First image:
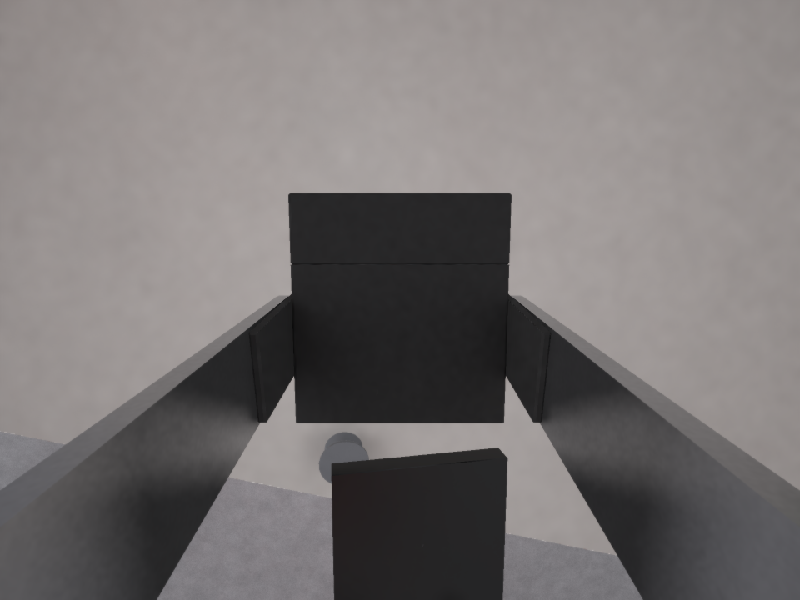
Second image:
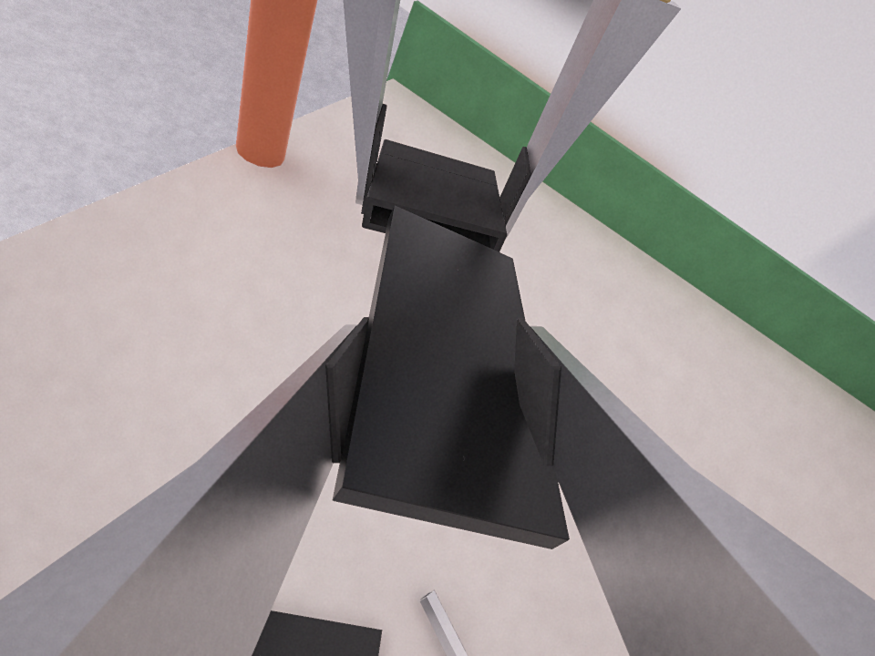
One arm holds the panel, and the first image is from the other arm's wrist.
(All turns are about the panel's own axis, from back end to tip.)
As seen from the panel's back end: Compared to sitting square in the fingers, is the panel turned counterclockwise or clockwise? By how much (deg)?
clockwise, 26.4°
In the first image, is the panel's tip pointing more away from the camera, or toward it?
toward
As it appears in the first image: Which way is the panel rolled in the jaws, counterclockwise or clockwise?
counterclockwise
